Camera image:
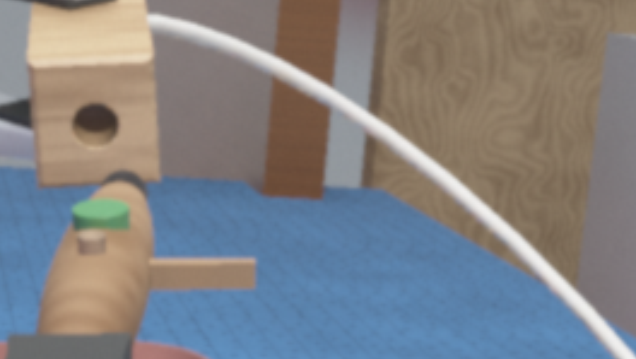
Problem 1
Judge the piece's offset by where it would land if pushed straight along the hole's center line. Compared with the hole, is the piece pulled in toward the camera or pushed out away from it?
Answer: Pushed out
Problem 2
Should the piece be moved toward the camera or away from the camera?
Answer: toward the camera
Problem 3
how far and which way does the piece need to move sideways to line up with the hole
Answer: 2.7 mm left
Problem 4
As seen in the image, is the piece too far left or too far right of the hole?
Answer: Too far right
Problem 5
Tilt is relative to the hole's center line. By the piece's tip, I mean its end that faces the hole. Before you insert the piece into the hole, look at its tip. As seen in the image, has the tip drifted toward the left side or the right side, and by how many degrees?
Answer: The right side, 6 degrees
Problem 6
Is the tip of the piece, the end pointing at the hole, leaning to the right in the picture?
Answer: Yes
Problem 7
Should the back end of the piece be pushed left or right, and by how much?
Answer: Right, 6°
